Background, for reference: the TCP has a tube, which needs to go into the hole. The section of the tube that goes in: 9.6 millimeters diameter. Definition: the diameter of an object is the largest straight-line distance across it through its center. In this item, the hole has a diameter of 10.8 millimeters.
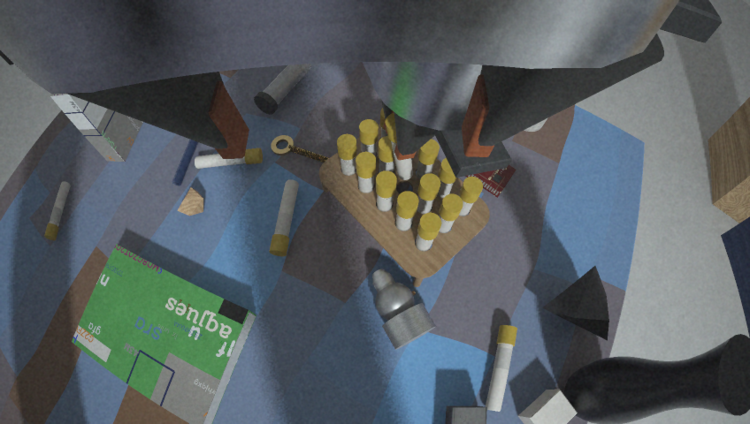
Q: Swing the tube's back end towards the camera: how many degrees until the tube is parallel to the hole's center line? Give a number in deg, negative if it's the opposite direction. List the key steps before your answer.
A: Tip at [405, 174]
10 mm back along its center line: [404, 165]
If it were straight, that would be at [406, 165]
The difference has a component of 0.6 px towards the camera
At about 1.41 px/mm, that's 0.6 / 1.41 = 0.4 mm
Its back end leans asin(0.4 / 10) = 2° that way, so its tip points away from the camera
So: -2
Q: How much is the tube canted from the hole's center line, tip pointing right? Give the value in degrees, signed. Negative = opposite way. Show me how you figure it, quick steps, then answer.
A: Tip at [405, 174]
10 mm back along its center line: [404, 165]
If it were straight, that would be at [406, 165]
The difference has a component of 2.7 px left
At about 1.69 px/mm, that's 2.7 / 1.69 = 1.6 mm
Its back end leans asin(1.6 / 10) = 9° that way, so its tip points right
So: 9
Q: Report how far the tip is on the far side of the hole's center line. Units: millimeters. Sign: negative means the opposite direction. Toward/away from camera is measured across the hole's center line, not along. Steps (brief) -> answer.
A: Tip at [405, 174], hole at [404, 187]
Gap along the axis ≈ 9.9 mm
Pushed straight in, it lands at [404, 182]
Its miss has a component of 5.6 px away from the camera
Scale that way ≈ 1.36 px/mm
Offset = 5.6 / 1.36 = 4.1 mm
So: 4.1
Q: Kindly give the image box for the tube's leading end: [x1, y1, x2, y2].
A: [398, 168, 412, 180]
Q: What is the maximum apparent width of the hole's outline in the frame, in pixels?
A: 17
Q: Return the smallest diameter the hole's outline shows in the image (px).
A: 15
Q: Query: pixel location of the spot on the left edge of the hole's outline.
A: [396, 186]
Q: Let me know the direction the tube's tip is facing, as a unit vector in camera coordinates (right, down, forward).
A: [0.15, 0.42, 0.90]
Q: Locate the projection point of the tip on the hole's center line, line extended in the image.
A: [406, 179]
